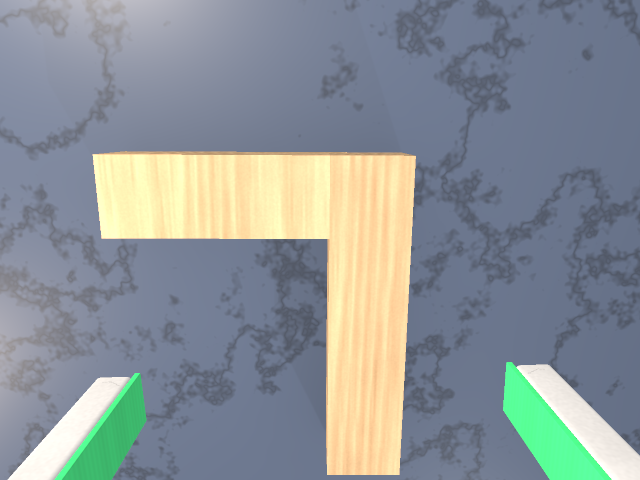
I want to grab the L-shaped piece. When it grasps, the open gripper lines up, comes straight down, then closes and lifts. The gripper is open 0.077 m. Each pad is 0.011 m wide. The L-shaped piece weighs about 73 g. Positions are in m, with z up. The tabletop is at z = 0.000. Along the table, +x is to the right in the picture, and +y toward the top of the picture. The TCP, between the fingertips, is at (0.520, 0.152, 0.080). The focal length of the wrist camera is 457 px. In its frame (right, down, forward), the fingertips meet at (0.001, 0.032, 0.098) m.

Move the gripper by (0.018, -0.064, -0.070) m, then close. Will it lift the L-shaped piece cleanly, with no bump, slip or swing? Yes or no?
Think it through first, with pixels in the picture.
Open fingertips: (268, 442) and (463, 436)
Their height above the table: 0.010 m
Way in: clear.
The fingers overlap it by 0.014 m from their tips.
Width at the pads: 0.025 m
Once gripped, the pads press on it head-on.
Weight: about 73 g
Center of mass: (310, 269), 0.074 m horizontally from the middle of where it's gripped
The pads can hold that.
Answer: Yes

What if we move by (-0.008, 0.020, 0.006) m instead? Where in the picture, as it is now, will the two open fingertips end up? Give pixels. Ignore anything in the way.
(83, 321) and (486, 309)
